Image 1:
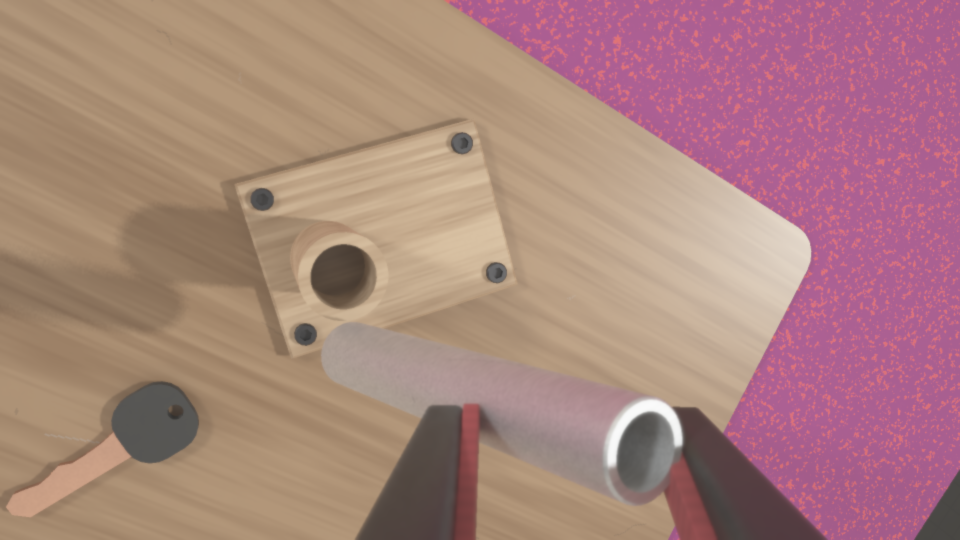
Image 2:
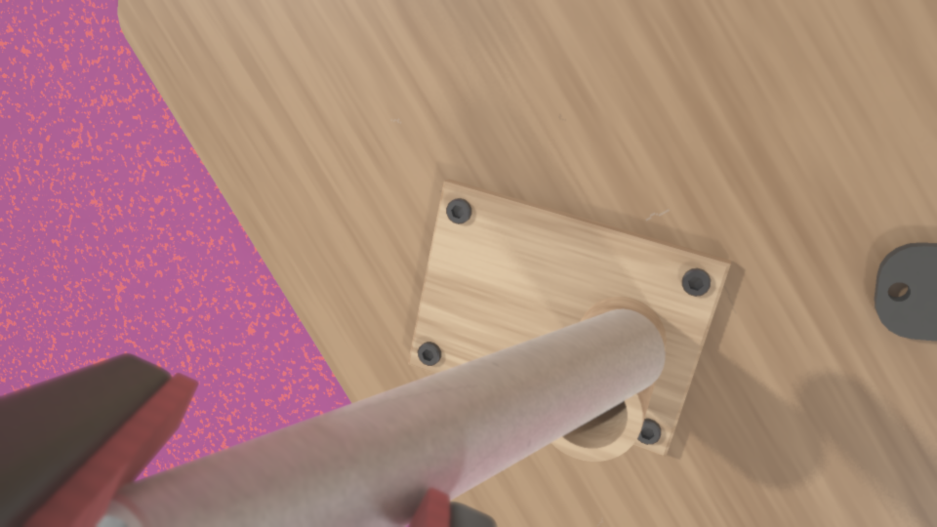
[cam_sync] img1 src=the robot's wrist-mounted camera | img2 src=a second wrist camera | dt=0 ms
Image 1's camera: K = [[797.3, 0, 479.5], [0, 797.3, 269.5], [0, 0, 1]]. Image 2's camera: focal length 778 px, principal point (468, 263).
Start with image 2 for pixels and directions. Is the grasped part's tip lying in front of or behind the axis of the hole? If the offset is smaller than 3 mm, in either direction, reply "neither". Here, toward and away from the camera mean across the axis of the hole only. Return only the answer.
In front
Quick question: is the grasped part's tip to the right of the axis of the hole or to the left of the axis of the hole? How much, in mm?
2 mm right
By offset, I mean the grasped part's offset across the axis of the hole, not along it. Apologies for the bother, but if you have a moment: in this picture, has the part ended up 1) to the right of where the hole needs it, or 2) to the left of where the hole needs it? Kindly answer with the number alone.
1
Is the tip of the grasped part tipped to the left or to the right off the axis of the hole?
Right
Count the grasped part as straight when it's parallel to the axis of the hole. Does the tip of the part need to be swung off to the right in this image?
No.
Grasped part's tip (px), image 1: (351, 353)
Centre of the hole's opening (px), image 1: (343, 276)
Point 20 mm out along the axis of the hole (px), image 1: (355, 290)
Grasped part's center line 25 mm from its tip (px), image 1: (407, 372)
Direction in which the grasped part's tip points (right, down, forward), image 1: [-0.56, -0.05, 0.83]
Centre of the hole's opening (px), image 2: (587, 411)
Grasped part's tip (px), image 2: (625, 350)
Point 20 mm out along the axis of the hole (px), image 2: (561, 466)
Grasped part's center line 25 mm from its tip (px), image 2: (546, 386)
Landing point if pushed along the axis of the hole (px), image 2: (630, 340)
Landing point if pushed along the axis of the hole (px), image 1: (348, 348)
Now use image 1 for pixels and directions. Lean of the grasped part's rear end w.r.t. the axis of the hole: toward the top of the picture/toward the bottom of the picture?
Up
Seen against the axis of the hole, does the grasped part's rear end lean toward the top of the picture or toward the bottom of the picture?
Up
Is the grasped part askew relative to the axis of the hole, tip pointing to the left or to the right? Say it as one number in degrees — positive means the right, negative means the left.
-18
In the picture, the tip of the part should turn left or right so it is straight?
right
